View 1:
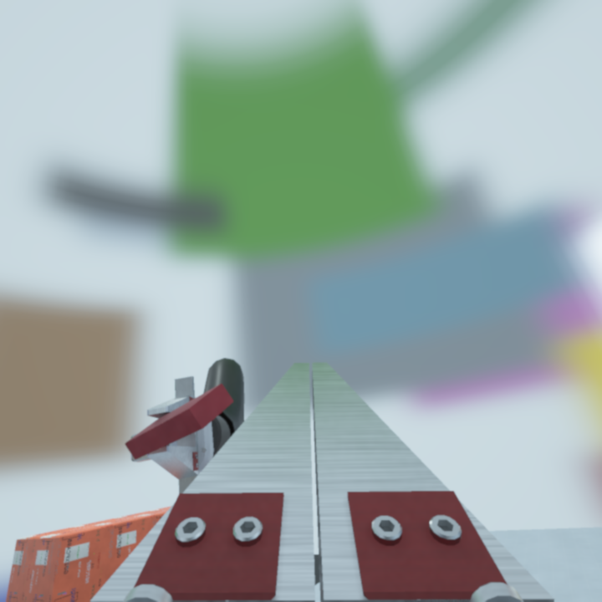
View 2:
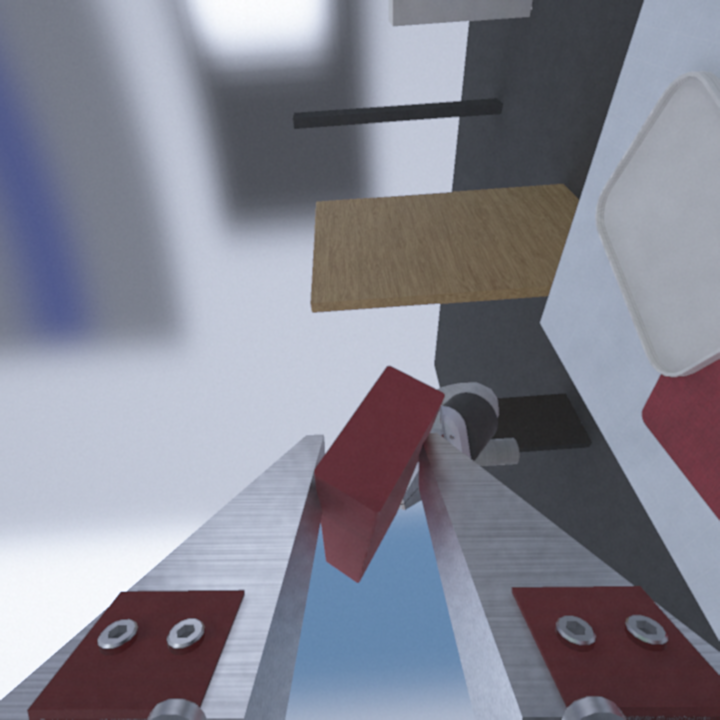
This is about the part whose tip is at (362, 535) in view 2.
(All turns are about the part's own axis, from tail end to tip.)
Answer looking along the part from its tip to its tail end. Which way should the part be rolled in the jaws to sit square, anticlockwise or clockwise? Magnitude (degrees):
32° clockwise
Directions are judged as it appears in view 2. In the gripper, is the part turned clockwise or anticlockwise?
Clockwise
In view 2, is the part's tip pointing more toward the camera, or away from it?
Away
